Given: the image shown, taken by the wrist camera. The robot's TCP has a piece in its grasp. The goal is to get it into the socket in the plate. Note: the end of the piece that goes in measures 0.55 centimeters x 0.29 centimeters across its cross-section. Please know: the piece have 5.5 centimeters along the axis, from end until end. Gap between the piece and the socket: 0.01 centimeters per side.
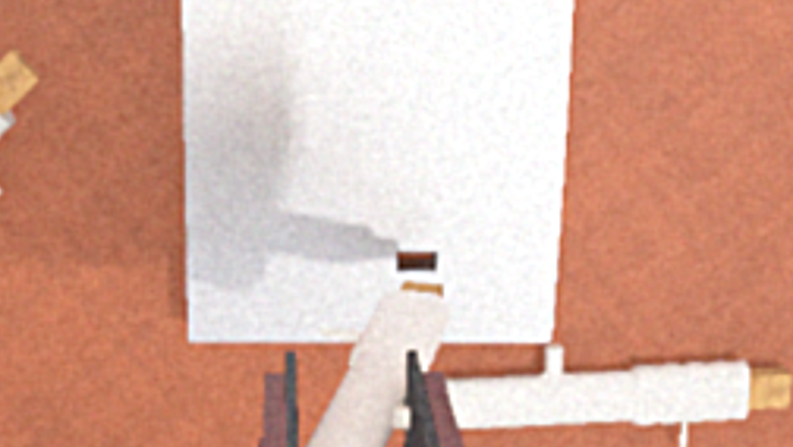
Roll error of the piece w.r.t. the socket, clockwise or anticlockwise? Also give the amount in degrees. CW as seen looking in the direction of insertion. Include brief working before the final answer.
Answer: Across its tip, its midline runs from (404, 289) to (444, 293)
Matched to the socket, that would run from (404, 289) to (444, 293)
So it's rolled about 0°
=> 0°
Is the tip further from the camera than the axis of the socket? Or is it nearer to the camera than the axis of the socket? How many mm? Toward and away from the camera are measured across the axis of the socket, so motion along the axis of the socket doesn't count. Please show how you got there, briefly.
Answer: Tip at (424, 291), socket at (416, 262)
Gap along the axis ≈ 11.5 mm
Pushed straight in, it lands at (416, 262)
Its miss has a component of 0.6 px further from the camera
Scale that way ≈ 6.65 px/mm
Offset = 0.6 / 6.65 = 0.1 mm
=> Further, 0.1 mm
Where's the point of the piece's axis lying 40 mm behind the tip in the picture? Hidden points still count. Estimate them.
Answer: (358, 423)
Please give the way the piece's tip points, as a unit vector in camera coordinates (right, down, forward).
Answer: [0.24, -0.35, 0.91]
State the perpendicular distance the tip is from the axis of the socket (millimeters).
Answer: 0.1 mm
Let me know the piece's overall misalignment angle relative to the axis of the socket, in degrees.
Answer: 16°
